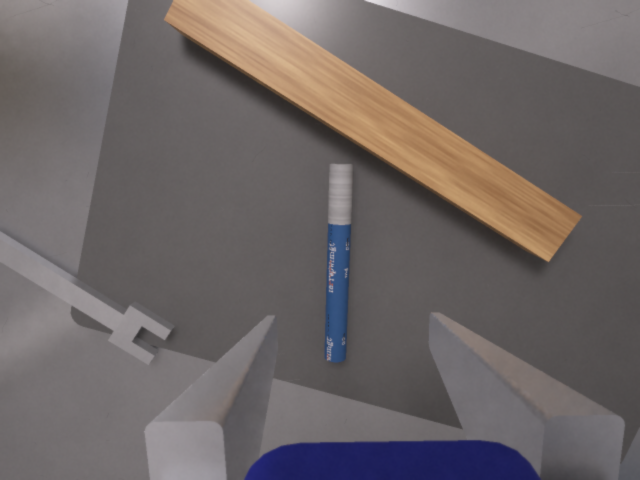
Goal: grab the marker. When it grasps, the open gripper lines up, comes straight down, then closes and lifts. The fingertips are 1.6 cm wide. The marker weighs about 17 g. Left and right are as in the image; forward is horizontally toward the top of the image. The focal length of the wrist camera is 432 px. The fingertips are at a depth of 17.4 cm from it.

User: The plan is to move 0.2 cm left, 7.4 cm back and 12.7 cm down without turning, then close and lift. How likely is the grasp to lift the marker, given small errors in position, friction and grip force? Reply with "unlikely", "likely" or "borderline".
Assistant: borderline

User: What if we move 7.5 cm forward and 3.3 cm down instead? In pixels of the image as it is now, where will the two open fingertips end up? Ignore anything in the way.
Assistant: (282, 144) and (419, 140)

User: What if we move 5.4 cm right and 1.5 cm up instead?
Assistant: (419, 349) and (586, 346)

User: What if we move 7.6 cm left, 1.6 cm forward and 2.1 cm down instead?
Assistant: (111, 277) and (248, 275)
